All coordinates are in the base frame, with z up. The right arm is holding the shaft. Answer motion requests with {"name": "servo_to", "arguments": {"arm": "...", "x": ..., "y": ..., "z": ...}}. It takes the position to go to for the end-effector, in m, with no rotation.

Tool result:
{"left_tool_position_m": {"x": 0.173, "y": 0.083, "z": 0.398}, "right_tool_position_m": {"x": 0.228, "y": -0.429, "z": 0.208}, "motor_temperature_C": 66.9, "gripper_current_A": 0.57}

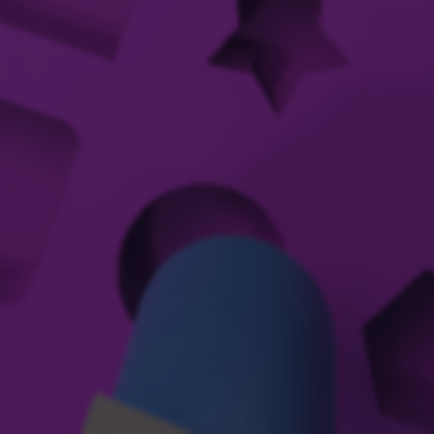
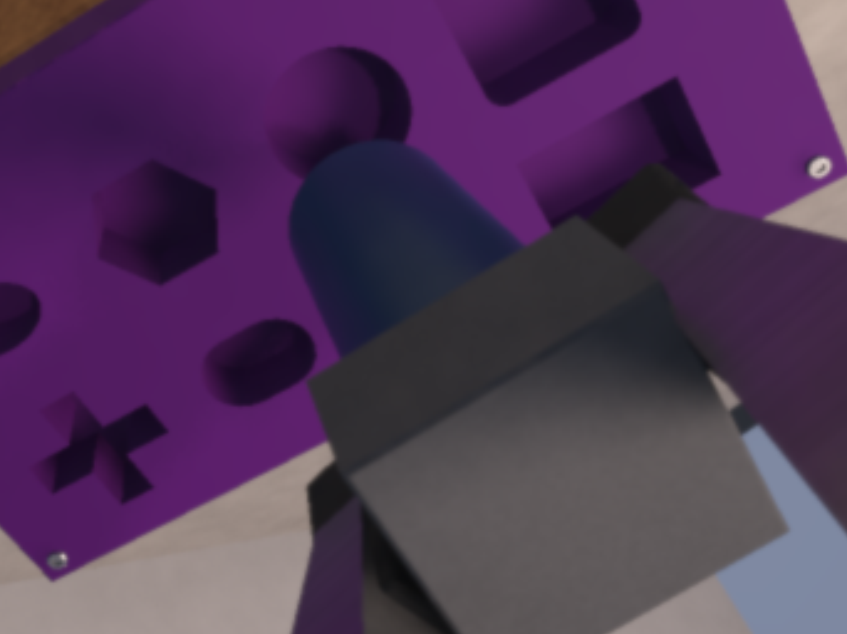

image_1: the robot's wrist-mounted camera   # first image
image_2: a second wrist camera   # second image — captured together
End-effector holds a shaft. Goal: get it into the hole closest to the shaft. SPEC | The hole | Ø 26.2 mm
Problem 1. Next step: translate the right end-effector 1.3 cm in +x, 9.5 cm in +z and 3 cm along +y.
{"name": "servo_to", "arguments": {"arm": "right", "x": 0.241, "y": -0.399, "z": 0.303}}
